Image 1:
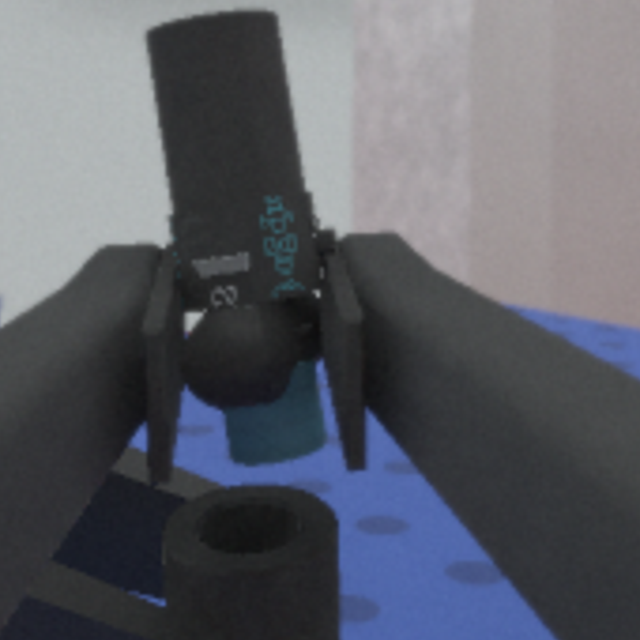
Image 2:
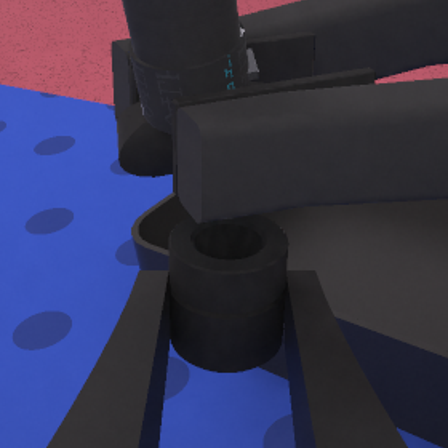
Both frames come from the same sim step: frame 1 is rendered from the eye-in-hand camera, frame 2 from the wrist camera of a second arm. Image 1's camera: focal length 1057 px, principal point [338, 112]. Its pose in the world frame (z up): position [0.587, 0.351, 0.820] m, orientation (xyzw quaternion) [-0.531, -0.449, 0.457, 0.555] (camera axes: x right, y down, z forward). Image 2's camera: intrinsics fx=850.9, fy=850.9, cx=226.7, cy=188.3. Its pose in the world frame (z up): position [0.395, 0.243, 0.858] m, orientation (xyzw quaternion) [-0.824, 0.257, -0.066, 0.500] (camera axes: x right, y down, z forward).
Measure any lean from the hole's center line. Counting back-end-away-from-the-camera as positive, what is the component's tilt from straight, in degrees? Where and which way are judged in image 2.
-11.5 degrees
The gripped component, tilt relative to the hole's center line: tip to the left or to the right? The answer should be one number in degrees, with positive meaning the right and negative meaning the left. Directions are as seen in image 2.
8.0
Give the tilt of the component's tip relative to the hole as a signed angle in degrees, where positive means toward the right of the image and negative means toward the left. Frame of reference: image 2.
+8.0°
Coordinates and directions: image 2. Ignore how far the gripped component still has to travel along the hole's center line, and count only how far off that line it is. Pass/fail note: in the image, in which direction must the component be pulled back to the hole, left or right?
Right
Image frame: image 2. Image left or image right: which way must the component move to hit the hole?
Image right
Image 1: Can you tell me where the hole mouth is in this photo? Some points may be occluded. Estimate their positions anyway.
[250, 523]
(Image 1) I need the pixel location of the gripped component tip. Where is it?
[279, 451]
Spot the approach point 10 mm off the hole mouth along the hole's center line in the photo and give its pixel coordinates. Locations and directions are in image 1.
[247, 449]
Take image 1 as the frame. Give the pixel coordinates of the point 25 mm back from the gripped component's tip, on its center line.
[248, 258]
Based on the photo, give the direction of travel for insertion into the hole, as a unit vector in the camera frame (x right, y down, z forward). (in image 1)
[0.02, 0.99, 0.13]
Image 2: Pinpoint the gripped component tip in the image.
[212, 189]
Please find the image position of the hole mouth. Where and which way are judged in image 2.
[228, 238]
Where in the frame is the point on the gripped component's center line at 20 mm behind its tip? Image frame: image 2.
[197, 101]
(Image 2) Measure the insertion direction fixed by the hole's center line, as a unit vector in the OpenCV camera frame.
[-0.02, 0.88, 0.48]
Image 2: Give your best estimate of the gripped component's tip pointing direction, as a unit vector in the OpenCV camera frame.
[0.12, 0.76, 0.64]
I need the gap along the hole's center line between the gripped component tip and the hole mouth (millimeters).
8.7 mm
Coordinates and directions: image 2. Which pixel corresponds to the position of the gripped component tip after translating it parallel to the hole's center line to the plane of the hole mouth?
[212, 229]
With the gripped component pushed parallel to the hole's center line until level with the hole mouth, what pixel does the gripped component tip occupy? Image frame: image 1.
[281, 515]
